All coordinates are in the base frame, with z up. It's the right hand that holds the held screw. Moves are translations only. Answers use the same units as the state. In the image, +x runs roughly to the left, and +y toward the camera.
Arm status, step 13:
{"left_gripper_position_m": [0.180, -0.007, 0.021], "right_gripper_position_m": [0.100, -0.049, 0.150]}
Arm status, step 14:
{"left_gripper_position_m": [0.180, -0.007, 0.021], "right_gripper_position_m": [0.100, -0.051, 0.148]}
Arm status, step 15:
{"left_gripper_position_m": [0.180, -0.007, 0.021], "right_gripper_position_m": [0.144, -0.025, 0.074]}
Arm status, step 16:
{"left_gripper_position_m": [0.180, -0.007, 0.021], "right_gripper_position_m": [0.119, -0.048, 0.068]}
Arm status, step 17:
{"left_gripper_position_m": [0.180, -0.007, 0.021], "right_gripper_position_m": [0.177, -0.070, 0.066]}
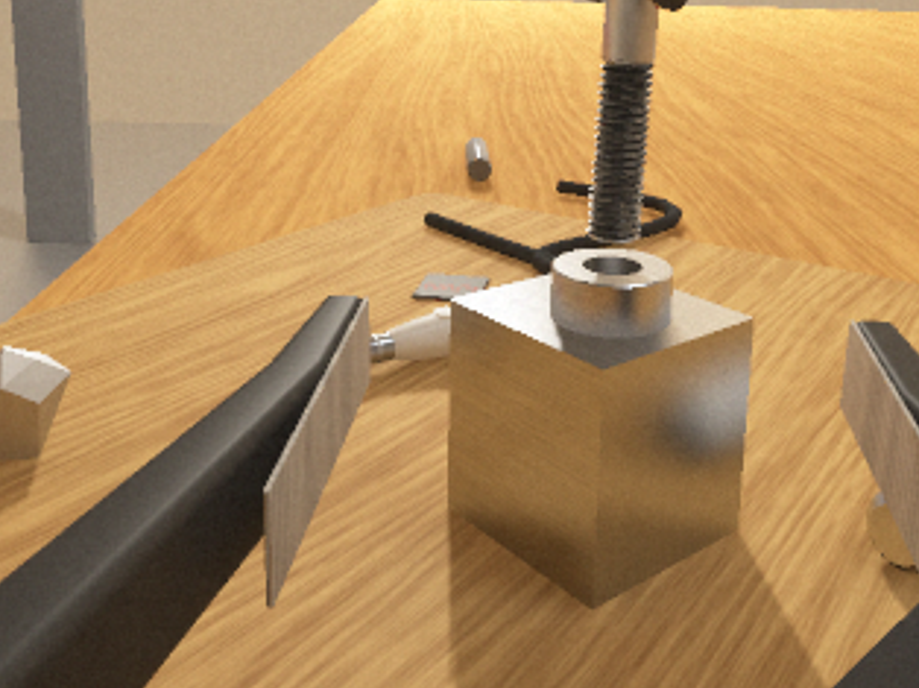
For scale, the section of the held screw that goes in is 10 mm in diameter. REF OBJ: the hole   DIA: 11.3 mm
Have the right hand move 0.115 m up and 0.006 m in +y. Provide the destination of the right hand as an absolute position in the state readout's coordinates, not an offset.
[0.177, -0.064, 0.181]
